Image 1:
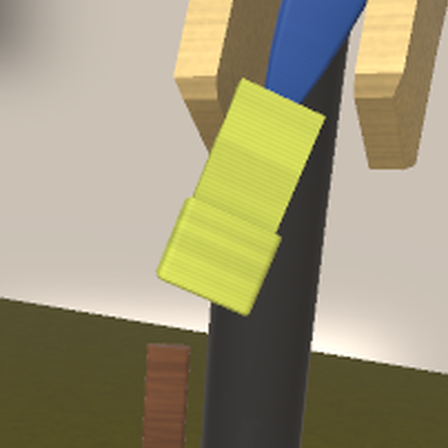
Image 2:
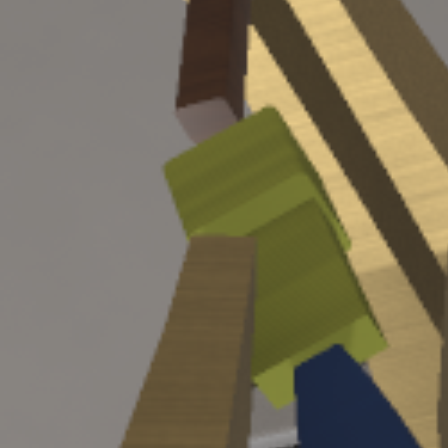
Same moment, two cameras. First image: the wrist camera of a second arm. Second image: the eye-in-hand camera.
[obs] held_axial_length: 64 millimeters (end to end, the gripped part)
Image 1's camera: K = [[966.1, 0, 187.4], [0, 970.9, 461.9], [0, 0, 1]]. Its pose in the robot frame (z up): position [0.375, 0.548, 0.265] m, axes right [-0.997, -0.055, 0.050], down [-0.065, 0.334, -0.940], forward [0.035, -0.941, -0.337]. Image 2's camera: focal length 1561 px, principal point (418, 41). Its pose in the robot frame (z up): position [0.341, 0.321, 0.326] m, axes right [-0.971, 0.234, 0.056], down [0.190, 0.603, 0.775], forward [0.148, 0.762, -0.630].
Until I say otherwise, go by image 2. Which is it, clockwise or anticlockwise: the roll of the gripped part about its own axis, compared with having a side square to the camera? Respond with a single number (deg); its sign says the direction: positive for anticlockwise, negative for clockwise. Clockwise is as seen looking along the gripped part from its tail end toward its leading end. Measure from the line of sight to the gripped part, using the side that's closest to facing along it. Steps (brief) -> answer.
Across its leading end, its midline runs from (186, 201) to (297, 140)
Square to the camera, that would run from (183, 195) to (300, 146)
So it's rolled about 9° anticlockwise
So: 9
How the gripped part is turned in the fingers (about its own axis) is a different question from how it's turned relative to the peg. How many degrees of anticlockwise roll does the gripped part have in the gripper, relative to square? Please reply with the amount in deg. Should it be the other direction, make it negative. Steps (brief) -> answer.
Across its leading end, its midline runs from (186, 201) to (297, 140)
Square in the fingers, that would run from (180, 182) to (302, 159)
So it's rolled about 25° anticlockwise
So: 25
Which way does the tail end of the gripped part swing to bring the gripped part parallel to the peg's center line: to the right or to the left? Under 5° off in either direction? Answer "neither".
Left
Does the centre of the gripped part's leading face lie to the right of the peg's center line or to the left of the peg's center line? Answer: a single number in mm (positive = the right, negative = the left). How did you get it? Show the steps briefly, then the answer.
Leading end at (242, 171), peg at (208, 121)
Gap along the axis ≈ 6.4 mm
Pushed straight on, it lands at (245, 120)
Its miss has a component of 37.0 px to the right
Scale that way ≈ 10.77 px/mm
Offset = 37.0 / 10.77 = 3.4 mm
So: 3.4
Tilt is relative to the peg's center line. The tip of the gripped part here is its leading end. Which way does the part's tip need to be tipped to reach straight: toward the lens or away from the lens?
Toward the lens, by 8°.
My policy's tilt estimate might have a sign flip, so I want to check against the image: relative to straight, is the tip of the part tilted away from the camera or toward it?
The tip is tilted away from the camera.
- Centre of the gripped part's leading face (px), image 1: (199, 294)
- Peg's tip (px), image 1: (168, 345)
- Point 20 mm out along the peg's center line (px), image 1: (178, 175)
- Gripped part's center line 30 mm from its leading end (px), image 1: (302, 47)
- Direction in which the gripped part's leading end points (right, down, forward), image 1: [-0.39, 0.90, 0.20]
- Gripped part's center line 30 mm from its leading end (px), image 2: (345, 421)
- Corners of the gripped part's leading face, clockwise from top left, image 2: (158, 163), (272, 100), (321, 178), (214, 238)
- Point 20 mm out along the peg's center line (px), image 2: (192, 293)
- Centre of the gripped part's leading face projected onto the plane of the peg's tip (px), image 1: (196, 348)
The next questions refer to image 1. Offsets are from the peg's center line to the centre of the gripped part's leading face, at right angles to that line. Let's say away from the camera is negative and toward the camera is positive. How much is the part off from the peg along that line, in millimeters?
+0.9 mm
